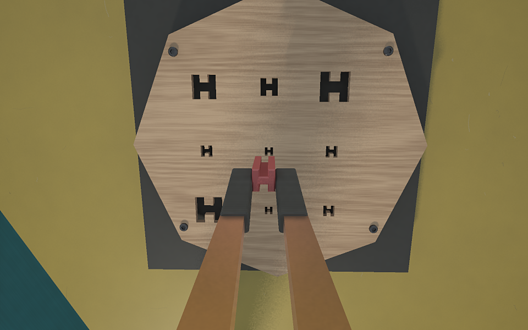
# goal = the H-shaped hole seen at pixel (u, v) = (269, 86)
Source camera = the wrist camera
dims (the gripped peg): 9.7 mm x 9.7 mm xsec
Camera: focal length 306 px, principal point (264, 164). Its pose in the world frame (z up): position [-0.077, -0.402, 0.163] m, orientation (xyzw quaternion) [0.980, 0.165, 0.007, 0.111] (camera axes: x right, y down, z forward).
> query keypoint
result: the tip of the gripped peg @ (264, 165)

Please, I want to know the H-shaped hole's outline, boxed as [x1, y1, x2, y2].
[260, 77, 277, 95]
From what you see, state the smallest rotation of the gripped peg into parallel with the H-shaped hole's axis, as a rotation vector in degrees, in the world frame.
[0, 0, 0]
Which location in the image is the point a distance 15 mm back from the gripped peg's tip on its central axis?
(264, 172)
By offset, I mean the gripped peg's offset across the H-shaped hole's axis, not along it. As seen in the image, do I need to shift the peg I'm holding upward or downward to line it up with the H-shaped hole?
upward
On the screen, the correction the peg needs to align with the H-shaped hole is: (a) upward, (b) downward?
(a) upward
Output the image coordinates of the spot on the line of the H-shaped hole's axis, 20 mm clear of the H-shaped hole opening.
(268, 85)
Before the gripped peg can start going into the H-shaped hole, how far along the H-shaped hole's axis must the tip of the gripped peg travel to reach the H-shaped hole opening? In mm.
Unclear from nearly end-on: roughly 22 to 41 mm. A side view would help.
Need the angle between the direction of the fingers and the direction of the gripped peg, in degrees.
7.8
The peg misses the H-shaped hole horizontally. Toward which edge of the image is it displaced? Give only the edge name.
left
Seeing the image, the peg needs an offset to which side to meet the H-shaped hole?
The right
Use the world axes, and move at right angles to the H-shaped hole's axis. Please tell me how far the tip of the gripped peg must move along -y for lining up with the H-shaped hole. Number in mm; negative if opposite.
-37.6
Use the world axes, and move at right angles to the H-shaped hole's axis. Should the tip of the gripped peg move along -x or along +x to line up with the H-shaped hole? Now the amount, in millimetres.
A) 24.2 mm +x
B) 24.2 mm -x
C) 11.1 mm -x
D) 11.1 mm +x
C
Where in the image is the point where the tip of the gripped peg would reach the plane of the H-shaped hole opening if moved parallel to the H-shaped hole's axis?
(265, 154)
